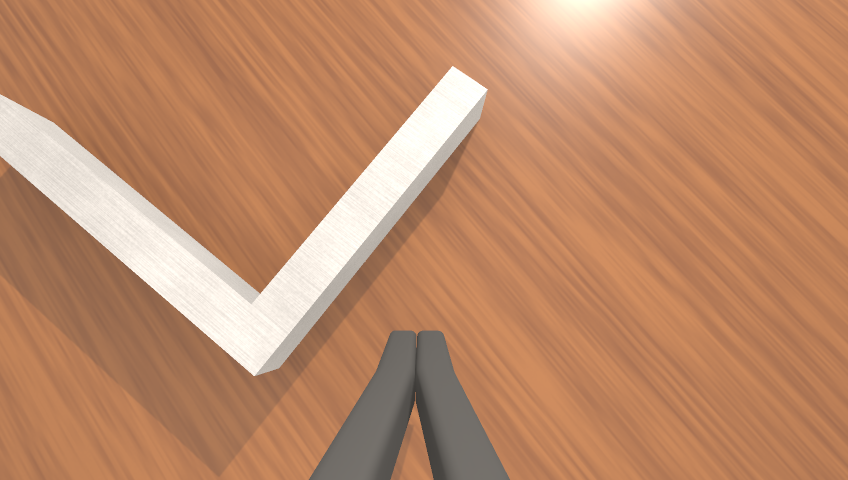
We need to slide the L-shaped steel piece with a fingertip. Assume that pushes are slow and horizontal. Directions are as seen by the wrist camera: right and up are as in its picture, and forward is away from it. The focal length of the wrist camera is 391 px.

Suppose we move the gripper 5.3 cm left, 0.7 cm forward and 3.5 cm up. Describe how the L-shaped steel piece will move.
It slides along with almost no turn.

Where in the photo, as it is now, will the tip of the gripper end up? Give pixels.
[249, 231]
